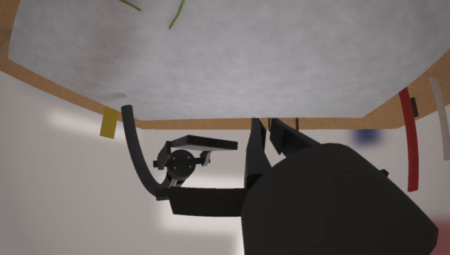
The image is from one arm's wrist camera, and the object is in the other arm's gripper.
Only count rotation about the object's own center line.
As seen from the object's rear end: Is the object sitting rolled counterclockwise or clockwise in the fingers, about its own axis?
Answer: counterclockwise
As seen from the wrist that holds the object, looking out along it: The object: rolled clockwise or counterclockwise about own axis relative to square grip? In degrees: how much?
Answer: counterclockwise, 10.0°
